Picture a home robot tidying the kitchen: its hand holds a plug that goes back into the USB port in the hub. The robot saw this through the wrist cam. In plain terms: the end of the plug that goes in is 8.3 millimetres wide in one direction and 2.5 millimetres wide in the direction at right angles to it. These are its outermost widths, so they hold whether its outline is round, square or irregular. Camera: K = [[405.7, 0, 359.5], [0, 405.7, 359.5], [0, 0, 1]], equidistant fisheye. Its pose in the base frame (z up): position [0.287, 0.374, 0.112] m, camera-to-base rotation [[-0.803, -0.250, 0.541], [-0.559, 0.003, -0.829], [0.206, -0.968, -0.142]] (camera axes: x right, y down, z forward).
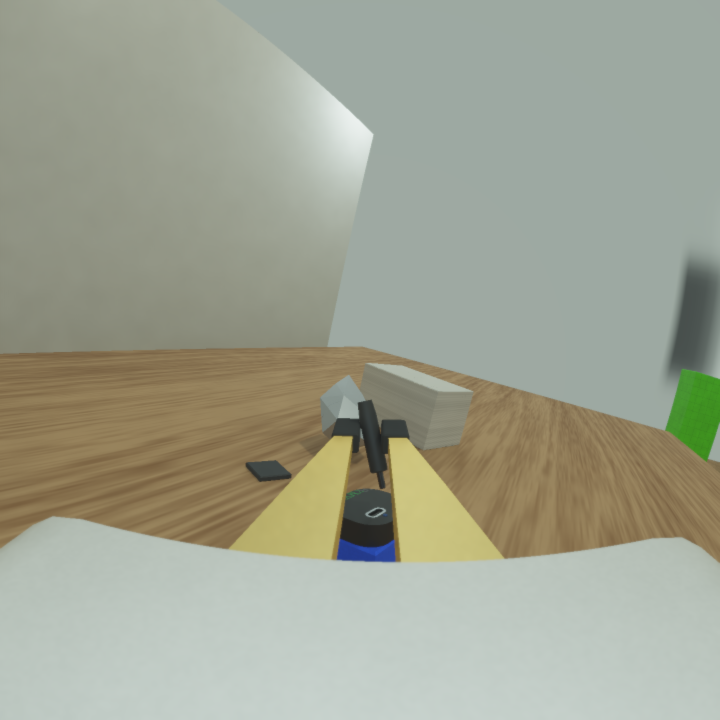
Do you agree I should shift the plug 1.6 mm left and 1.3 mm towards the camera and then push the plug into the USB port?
Not yet. Tilt the plug's back end 17 degrees right and 9 degrees towards the camera, pivoting on its tip. Twist it 32 degrees clockwise, as seen from its back end. Then make that move, and slide it straight in.
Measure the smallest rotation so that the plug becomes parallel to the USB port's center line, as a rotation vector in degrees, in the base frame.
[1, -20, 0]
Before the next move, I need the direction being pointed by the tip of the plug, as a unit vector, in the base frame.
[-0.47, -0.01, -0.88]
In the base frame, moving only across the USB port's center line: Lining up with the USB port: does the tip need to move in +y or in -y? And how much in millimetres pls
1.9 mm +y
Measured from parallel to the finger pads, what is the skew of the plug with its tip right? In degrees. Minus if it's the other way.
+14
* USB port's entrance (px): (375,512)
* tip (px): (382,486)
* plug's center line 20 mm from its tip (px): (372,438)
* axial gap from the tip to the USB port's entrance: 11.1 mm
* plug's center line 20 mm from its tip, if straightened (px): (387,439)
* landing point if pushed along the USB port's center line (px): (379,511)
